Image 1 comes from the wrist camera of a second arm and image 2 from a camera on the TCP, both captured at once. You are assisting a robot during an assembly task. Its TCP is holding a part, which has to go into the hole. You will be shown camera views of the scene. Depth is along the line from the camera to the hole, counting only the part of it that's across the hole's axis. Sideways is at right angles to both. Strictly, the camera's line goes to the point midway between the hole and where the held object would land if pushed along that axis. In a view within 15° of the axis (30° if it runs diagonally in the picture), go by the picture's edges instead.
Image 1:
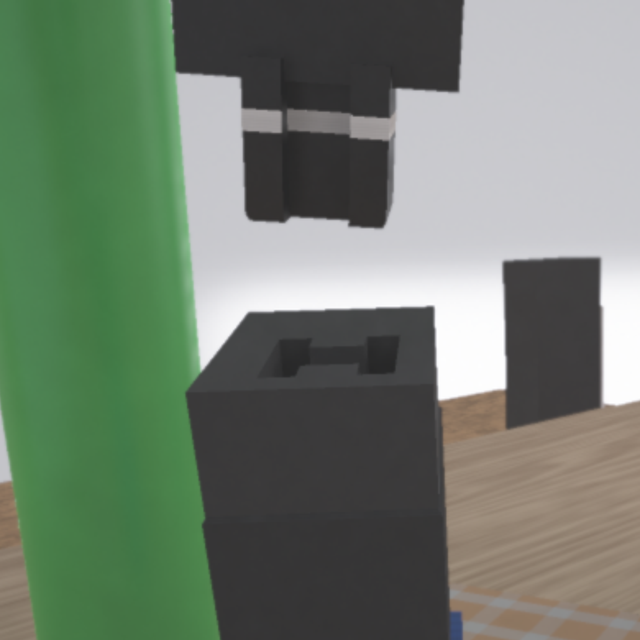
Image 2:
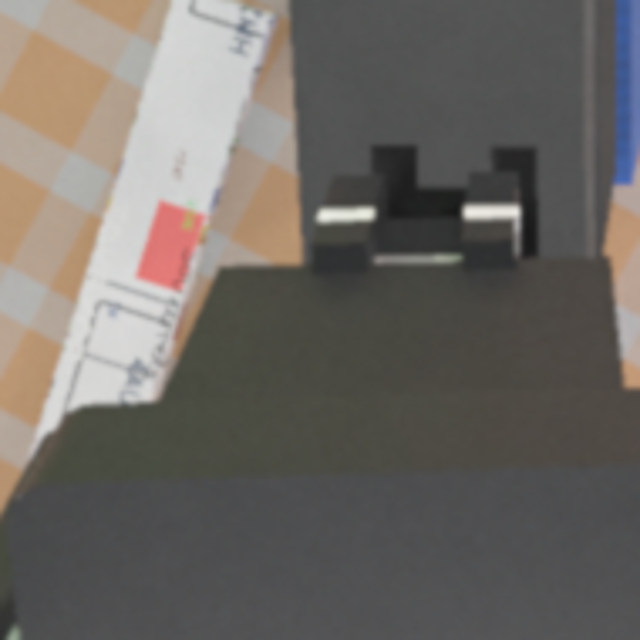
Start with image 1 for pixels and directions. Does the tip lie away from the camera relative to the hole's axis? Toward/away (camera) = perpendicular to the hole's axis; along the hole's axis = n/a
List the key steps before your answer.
Image 1: tip at (324, 214), hole at (333, 355)
Image 2: tip at (429, 255), hole at (455, 224)
Let g be the gap along the axis, d the offset away from image 1's camera, and s the offset to the right in image 1
s ≈ 0.6 mm
In image 1 it looks 22.8 mm out along the axis: 0.96 g + 0.29 d = 22.8
In image 2 it looks 4.5 mm out along the axis: 0.37 g - 0.82 d - 0.45 s = 4.5
Solving: g = 22.4 mm, d = 4.3 mm
Answer: yes

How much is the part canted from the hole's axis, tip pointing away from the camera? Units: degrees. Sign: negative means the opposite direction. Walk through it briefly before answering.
If it were straight, the part would be seen about 82° from end-on
It's seen about 81° from end-on
Its back end leans 82 - 81 = 1° toward the camera, so its tip points away from the camera
Answer: 1

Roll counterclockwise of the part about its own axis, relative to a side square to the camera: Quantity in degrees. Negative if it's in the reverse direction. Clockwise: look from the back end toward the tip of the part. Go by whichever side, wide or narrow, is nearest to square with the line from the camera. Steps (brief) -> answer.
Across its tip, its midline runs from (261, 210) to (386, 218)
Square to the camera, that would run from (260, 211) to (386, 216)
So it's rolled about 7° clockwise
Answer: -7

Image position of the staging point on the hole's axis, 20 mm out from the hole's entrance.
(322, 234)

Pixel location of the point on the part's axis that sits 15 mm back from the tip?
(324, 116)

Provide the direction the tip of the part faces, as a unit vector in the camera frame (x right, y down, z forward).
[-0.07, 0.92, 0.39]

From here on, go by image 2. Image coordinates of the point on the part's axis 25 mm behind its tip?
(416, 344)

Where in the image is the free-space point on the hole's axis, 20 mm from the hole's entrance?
(433, 282)

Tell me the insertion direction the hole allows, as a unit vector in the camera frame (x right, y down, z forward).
[0.01, -0.27, 0.96]

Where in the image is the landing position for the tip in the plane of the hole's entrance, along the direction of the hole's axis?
(455, 193)

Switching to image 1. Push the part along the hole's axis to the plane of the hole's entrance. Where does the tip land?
(336, 347)

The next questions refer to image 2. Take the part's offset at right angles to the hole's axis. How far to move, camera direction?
4.0 mm away from the camera.

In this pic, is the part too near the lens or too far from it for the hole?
Too near

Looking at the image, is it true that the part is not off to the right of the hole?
Yes

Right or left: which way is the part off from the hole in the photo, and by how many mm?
Left, 1.6 mm
